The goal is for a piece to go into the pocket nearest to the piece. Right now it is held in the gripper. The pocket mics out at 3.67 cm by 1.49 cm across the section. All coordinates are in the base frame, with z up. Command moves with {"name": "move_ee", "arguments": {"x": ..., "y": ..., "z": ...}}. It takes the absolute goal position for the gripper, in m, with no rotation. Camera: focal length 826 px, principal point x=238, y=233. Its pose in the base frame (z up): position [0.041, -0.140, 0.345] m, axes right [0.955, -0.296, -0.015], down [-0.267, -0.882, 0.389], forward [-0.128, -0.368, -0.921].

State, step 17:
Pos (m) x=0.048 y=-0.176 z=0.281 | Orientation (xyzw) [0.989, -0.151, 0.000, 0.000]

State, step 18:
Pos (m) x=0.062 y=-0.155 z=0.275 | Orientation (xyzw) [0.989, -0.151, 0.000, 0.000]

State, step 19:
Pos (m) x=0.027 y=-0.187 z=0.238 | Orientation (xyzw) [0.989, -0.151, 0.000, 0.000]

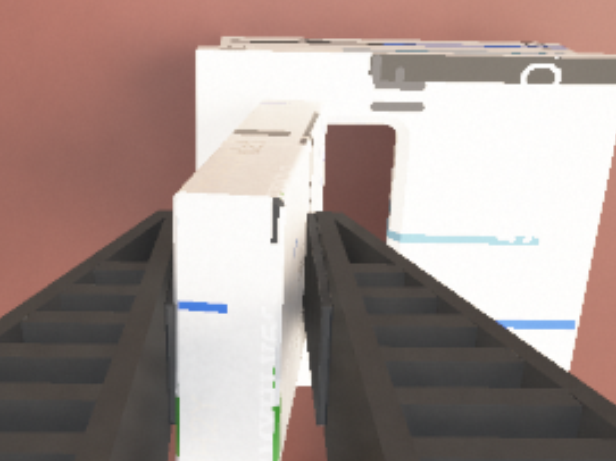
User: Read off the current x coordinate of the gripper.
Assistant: 0.027

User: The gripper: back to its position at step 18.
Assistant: {"name": "move_ee", "arguments": {"x": 0.062, "y": -0.155, "z": 0.275}}

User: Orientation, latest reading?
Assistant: [0.989, -0.151, 0.000, 0.000]

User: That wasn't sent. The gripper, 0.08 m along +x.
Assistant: {"name": "move_ee", "arguments": {"x": 0.107, "y": -0.187, "z": 0.238}}
